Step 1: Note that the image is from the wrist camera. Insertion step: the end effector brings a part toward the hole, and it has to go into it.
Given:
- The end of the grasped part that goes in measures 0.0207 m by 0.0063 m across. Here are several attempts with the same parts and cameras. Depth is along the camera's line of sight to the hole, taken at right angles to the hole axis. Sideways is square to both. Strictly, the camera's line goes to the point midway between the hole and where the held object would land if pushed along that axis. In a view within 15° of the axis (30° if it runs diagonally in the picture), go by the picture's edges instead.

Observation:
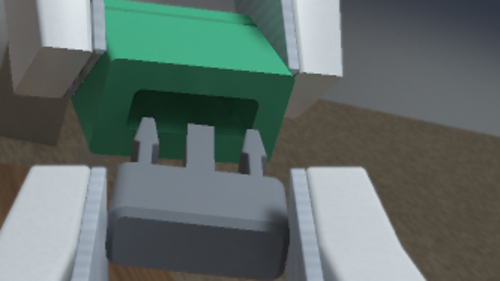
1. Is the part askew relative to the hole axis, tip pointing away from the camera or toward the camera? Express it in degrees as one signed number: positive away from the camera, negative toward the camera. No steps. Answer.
12.2
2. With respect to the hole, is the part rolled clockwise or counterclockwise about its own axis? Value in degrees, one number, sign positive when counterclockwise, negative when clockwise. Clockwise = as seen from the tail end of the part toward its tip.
6.9
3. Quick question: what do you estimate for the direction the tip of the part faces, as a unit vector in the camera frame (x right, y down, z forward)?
[-0.01, -0.35, 0.94]

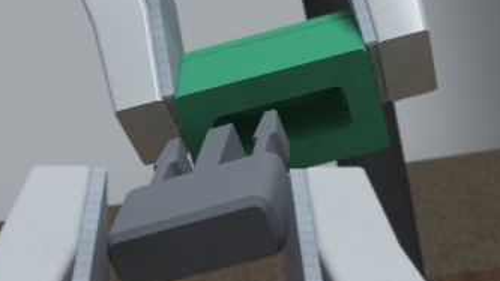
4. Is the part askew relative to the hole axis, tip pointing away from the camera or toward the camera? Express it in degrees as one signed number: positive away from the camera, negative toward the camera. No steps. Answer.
-4.6
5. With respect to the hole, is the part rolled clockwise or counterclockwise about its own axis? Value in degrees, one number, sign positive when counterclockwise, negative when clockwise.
5.7
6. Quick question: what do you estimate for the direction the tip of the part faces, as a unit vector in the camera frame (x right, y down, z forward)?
[0.16, -0.35, 0.92]

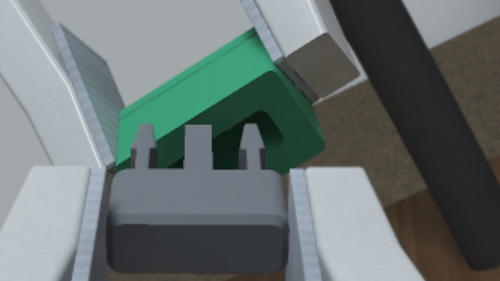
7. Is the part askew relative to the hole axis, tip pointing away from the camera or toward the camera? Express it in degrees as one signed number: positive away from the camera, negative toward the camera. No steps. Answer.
-2.0
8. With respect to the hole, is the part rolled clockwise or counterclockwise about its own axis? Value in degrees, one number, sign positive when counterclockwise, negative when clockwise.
-33.8
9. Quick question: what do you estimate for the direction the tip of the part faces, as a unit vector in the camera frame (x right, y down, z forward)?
[-0.01, -0.35, 0.94]

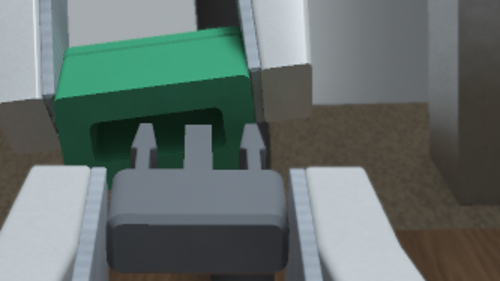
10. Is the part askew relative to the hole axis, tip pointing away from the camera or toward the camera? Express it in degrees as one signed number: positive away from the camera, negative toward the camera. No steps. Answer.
-1.4
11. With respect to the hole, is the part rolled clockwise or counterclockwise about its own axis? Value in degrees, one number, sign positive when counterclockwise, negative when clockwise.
-7.6
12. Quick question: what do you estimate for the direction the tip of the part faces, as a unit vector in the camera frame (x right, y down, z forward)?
[-0.01, -0.35, 0.94]

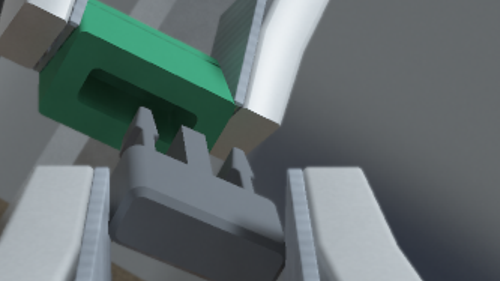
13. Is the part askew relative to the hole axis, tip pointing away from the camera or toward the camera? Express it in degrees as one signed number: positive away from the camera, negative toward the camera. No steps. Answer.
-1.3
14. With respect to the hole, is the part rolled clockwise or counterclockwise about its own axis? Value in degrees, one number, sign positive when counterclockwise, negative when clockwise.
2.1
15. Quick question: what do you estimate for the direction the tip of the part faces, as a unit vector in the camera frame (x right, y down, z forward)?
[-0.10, -0.33, 0.94]

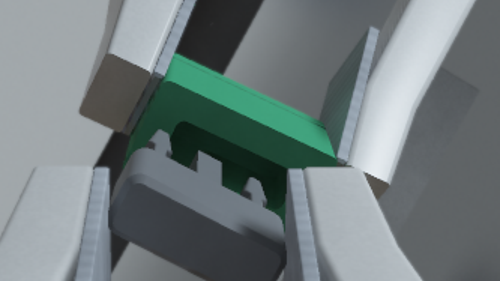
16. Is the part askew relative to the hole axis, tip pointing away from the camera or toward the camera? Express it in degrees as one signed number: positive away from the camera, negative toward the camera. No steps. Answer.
0.0
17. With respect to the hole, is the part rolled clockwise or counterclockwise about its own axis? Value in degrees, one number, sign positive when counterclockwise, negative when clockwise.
-2.6
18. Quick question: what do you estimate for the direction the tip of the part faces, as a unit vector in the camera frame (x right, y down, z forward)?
[0.00, -0.16, 0.99]

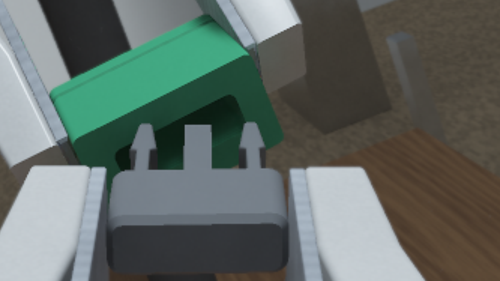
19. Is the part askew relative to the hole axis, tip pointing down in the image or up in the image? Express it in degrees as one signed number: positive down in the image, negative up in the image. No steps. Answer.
-3.5
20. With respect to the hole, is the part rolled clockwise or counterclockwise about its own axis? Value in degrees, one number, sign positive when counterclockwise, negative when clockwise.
-20.7
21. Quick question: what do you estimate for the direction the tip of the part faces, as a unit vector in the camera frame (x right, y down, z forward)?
[-0.01, -0.35, 0.94]

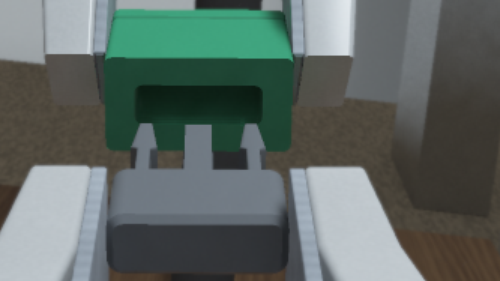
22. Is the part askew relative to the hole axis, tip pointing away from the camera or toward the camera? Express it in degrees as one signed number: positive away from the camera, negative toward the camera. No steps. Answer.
0.0
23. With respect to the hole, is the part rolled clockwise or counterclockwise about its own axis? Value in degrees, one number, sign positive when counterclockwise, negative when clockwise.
0.0
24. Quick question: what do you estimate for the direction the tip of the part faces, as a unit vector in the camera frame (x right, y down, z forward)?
[-0.01, -0.35, 0.94]
